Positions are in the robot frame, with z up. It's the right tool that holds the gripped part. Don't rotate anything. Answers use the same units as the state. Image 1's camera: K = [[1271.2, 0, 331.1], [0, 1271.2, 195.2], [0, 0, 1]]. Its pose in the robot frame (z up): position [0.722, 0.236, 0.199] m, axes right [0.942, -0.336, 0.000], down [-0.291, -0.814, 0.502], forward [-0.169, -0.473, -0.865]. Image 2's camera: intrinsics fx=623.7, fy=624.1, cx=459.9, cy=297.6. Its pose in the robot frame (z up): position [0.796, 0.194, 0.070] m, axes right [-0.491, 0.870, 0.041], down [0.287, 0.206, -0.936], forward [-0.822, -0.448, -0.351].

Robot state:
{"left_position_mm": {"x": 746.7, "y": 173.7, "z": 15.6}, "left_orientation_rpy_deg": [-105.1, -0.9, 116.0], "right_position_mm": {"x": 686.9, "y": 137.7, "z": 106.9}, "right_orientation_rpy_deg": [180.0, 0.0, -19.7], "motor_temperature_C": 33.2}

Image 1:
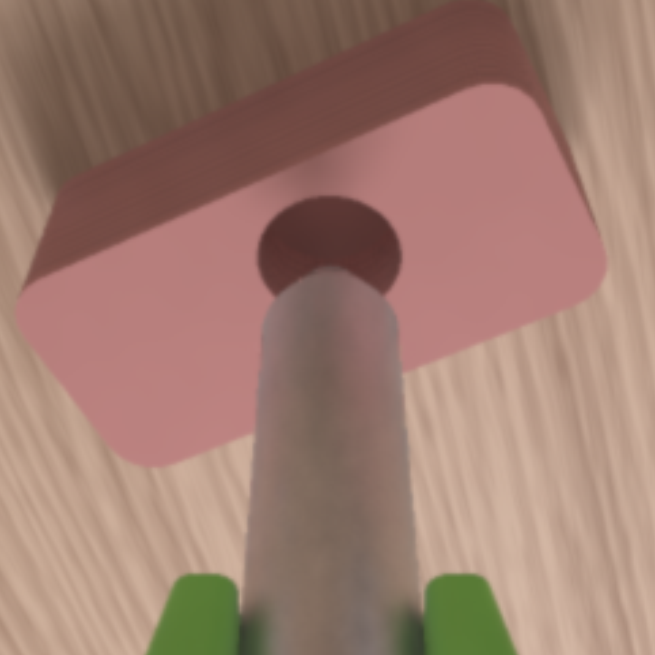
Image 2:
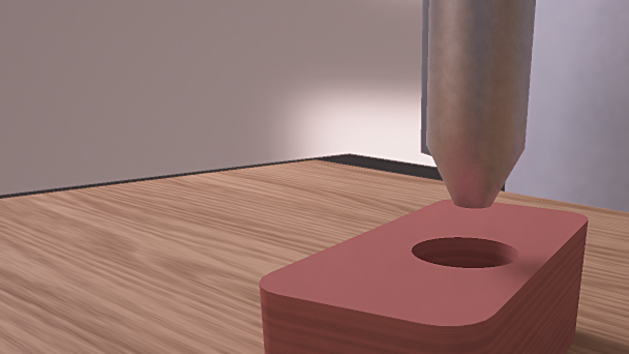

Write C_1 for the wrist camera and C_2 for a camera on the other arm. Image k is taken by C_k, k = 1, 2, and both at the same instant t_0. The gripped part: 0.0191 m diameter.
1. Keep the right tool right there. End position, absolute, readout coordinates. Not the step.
{"x": 686.9, "y": 137.7, "z": 106.9}
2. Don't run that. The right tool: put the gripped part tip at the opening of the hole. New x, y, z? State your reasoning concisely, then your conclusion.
Now at {"x": 686.9, "y": 137.7, "z": 106.9}
Move by {"x": -0.7, "y": -1.5, "z": -10.2}
x: 686.9 - 0.7 = 686.2
y: 137.7 - 1.5 = 136.2
z: 106.9 - 10.2 = 96.7
Final answer: {"x": 686.2, "y": 136.2, "z": 96.7}
